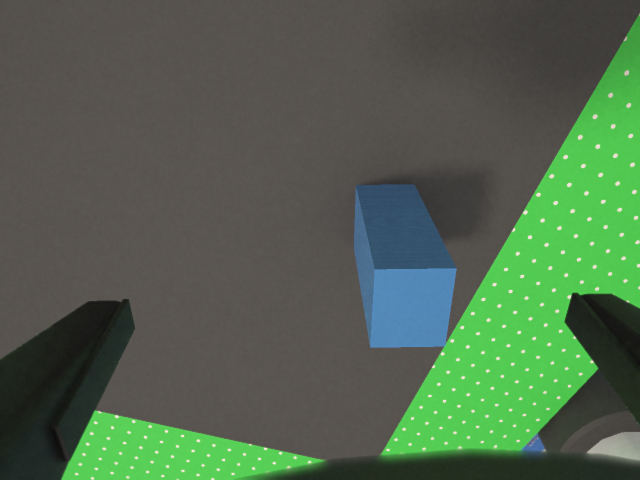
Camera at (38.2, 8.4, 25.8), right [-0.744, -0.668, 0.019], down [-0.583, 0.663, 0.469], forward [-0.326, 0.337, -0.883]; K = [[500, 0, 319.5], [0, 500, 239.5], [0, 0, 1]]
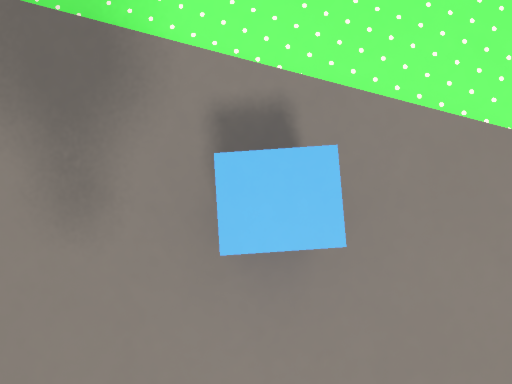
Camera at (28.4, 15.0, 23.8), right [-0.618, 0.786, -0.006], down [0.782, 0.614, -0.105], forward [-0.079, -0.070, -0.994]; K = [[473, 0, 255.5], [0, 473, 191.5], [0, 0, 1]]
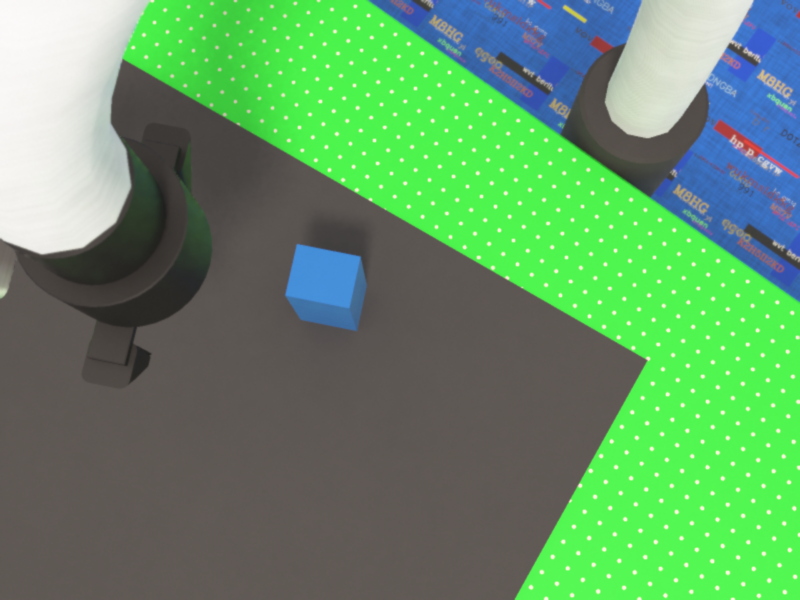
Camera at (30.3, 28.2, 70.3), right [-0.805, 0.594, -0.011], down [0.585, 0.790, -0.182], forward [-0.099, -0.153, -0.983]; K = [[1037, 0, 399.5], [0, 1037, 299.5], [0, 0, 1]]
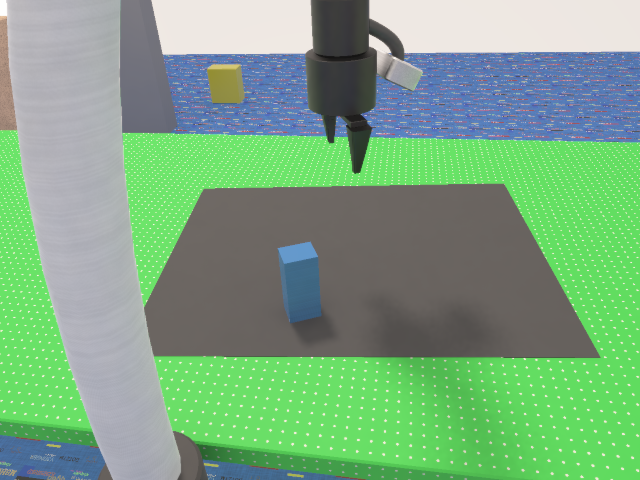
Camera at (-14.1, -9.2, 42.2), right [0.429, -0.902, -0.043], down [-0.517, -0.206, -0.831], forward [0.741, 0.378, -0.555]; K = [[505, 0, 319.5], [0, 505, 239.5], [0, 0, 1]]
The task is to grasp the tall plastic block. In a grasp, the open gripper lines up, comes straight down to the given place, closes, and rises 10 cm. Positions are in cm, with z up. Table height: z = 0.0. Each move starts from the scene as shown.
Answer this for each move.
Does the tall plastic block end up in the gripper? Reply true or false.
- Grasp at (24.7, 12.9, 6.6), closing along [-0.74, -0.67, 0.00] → false
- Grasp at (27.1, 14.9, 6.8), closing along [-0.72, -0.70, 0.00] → true
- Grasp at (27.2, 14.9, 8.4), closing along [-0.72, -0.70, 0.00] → true
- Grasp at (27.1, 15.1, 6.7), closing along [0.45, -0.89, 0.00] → true
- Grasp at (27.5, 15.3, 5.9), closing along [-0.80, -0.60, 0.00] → true
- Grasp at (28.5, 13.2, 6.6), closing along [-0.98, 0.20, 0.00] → false
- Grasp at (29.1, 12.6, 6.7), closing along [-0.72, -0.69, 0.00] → false
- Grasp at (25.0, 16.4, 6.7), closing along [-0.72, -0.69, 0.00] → false
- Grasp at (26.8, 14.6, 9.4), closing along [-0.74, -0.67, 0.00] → false
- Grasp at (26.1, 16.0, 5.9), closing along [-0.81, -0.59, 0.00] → true
